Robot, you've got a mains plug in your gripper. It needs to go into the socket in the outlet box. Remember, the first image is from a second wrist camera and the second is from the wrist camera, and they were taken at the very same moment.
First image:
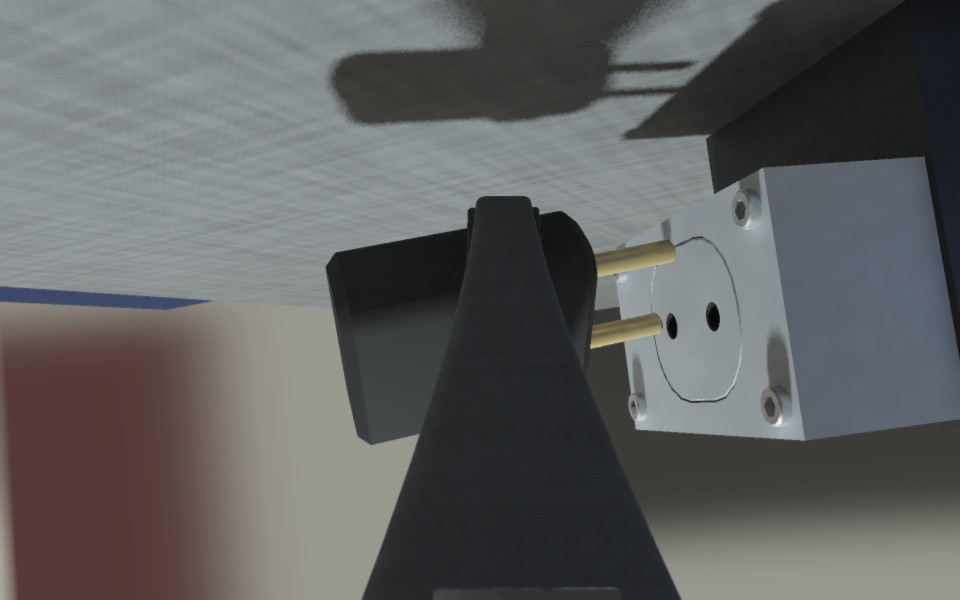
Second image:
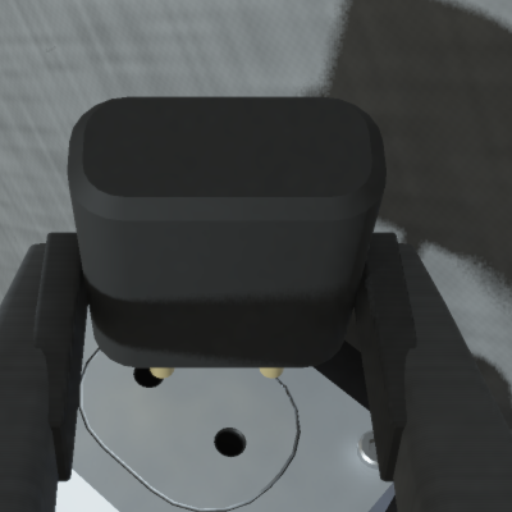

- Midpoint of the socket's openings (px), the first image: (691, 321)
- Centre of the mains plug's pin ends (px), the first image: (665, 287)
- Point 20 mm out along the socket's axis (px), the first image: (594, 332)
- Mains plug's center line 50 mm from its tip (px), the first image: (418, 339)
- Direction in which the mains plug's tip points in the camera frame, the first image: [0.96, -0.19, 0.20]
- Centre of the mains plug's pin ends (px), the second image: (216, 368)
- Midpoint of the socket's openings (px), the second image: (188, 407)
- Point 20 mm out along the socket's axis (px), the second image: (198, 349)
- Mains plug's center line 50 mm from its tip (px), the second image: (224, 209)
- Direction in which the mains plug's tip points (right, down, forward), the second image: [0.00, 0.53, 0.85]
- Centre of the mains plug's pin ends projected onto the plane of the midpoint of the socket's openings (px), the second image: (214, 379)
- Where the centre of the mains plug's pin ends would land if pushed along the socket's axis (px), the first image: (685, 285)

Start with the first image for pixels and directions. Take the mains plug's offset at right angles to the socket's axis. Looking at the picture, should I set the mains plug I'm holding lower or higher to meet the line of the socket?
lower

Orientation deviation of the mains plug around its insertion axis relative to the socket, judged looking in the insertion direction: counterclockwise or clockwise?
counterclockwise

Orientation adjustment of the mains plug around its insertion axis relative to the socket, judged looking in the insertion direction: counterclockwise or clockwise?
clockwise

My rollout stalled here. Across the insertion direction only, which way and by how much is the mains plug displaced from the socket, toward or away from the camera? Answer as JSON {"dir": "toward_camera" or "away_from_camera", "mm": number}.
{"dir": "away_from_camera", "mm": 1}

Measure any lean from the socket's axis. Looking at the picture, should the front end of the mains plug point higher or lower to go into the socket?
lower
